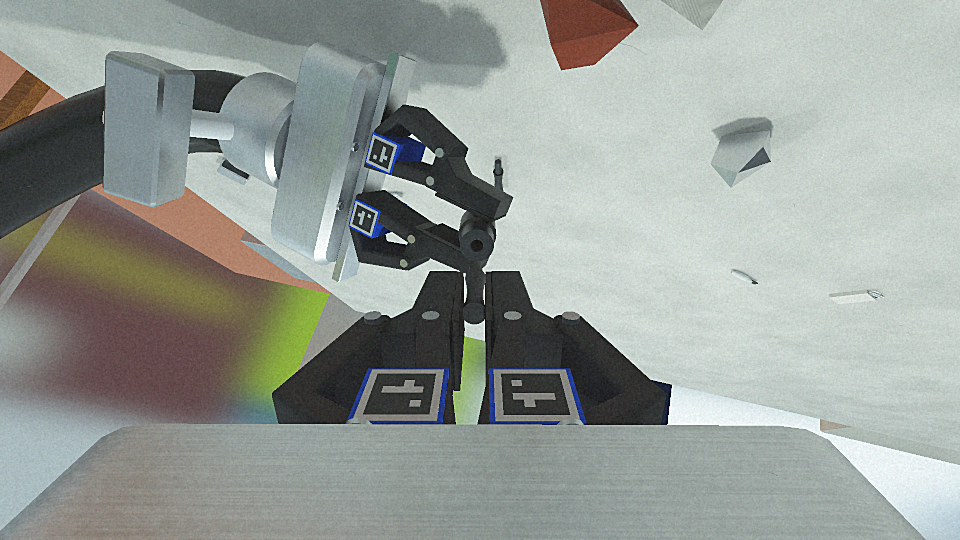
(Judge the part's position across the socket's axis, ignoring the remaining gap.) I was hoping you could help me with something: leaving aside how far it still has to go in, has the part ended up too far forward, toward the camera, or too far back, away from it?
forward
